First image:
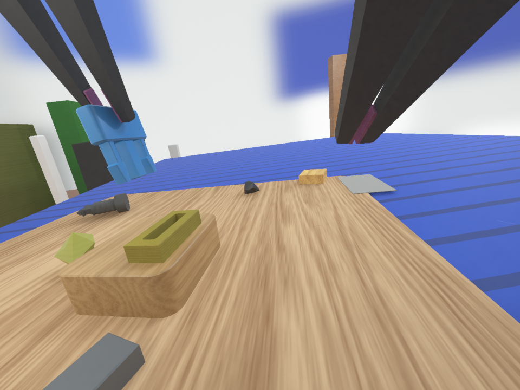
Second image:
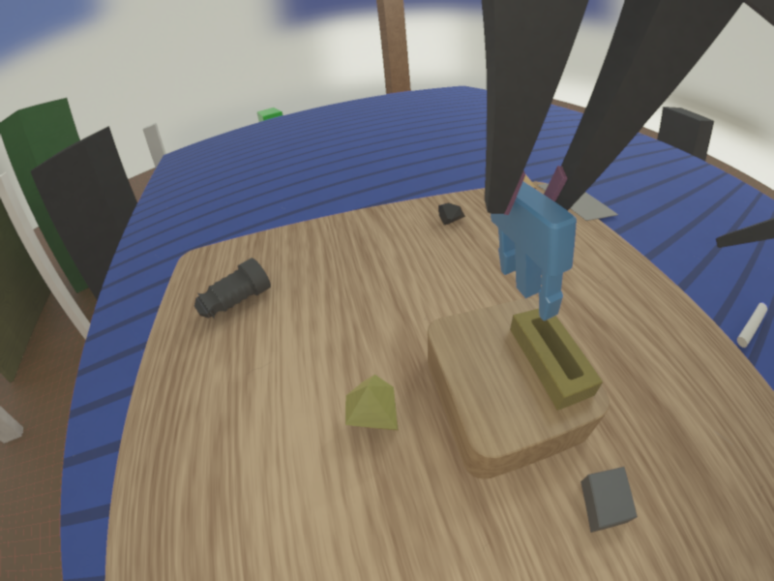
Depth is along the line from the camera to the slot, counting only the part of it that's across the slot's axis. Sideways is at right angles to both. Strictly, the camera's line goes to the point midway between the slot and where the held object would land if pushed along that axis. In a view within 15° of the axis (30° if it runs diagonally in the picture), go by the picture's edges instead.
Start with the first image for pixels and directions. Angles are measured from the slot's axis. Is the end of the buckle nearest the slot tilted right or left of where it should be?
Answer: right

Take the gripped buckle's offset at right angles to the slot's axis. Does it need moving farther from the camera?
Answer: No.

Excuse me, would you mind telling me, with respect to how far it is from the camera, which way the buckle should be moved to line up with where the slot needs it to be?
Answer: Nearer the camera

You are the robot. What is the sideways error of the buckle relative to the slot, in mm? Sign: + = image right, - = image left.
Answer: -8.3 mm

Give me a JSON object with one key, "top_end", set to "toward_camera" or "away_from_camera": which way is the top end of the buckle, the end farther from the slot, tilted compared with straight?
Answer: {"top_end": "away_from_camera"}

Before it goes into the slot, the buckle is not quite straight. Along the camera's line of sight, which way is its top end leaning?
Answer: Away from the camera

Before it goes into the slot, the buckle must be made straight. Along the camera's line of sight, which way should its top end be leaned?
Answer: Toward the camera
